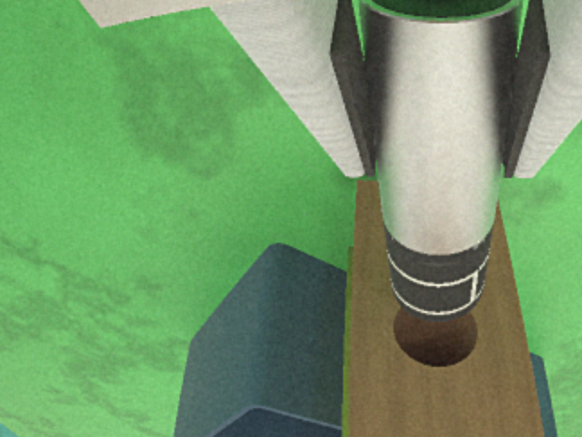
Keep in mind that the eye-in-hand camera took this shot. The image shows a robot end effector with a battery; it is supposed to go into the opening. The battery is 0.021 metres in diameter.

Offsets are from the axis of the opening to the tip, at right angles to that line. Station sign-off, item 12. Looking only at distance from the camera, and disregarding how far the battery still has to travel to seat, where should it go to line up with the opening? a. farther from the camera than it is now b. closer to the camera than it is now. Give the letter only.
a

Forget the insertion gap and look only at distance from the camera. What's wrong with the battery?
Too close to the camera.

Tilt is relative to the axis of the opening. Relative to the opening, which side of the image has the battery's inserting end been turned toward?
Right

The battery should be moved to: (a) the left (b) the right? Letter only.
b

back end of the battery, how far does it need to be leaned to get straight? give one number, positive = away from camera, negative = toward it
+7°

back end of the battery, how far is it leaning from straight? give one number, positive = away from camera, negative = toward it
-7°
